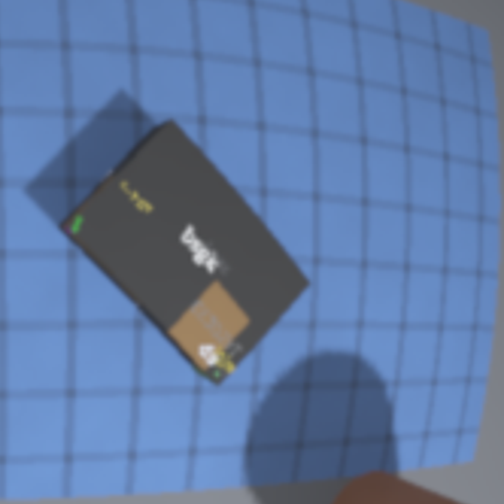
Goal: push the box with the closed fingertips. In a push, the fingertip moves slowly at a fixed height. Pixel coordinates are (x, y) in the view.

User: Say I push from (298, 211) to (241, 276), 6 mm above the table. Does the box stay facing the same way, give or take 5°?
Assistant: No.
